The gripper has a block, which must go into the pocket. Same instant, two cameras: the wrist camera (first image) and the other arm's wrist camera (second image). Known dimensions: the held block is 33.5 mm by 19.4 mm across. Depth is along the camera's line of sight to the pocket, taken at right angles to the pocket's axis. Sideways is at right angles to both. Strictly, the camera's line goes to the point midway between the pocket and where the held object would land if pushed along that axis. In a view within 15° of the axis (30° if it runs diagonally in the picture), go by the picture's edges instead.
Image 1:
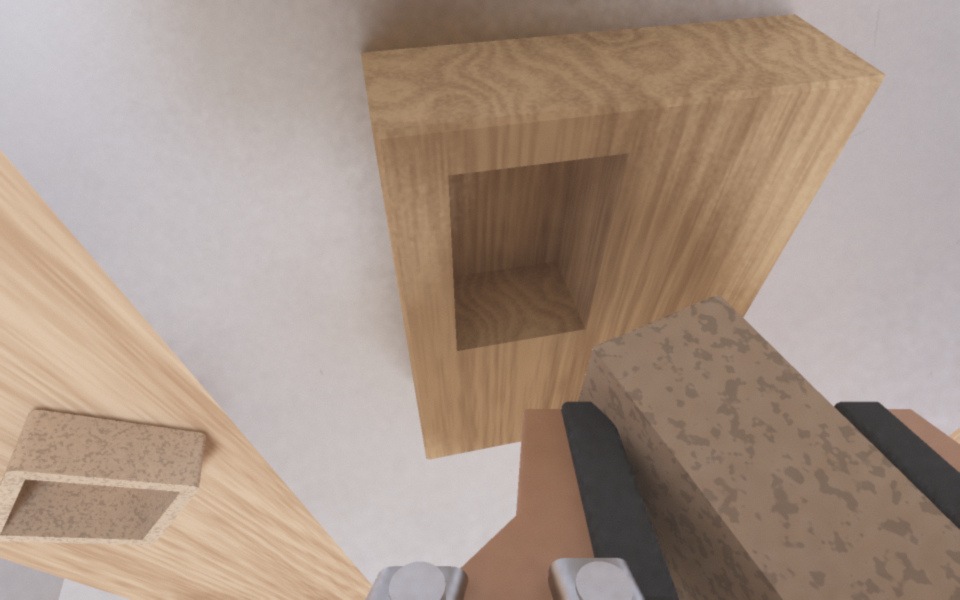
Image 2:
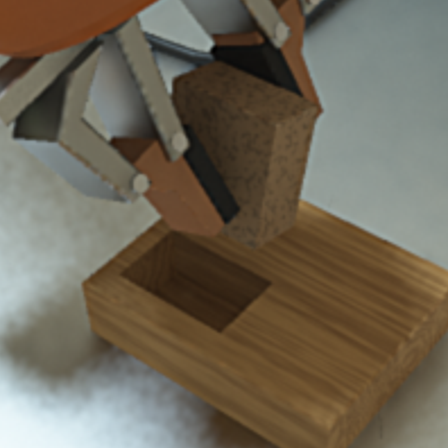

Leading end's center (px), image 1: [628, 389]
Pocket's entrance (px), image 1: [530, 267]
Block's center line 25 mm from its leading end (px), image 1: [751, 551]
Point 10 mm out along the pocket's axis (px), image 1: [547, 312]
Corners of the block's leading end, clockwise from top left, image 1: [591, 345], [718, 293], [652, 418], [558, 463]
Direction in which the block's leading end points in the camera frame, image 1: [-0.43, -0.69, 0.58]
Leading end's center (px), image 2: [227, 213]
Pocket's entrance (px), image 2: [195, 278]
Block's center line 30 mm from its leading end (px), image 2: [242, 115]
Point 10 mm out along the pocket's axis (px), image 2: [193, 254]
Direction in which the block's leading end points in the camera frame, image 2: [-0.14, 0.73, 0.67]
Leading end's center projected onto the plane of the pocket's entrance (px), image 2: [229, 269]
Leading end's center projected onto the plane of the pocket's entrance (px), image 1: [579, 282]
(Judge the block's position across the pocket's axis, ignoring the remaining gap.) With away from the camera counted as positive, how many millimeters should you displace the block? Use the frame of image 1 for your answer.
-9 mm
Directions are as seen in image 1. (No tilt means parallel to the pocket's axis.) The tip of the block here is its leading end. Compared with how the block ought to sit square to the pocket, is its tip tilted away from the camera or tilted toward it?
Toward it
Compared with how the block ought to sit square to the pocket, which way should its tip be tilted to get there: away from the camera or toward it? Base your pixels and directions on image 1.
Away from the camera
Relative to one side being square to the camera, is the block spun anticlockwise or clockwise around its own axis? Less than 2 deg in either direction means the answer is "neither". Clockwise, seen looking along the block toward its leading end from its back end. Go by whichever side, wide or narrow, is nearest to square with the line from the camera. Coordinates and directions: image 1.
Clockwise
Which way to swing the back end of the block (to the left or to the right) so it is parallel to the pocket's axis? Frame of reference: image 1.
Left
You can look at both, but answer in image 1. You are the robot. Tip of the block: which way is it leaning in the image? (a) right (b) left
b
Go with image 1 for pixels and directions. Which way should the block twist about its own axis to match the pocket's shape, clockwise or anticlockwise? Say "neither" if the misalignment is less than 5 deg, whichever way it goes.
neither
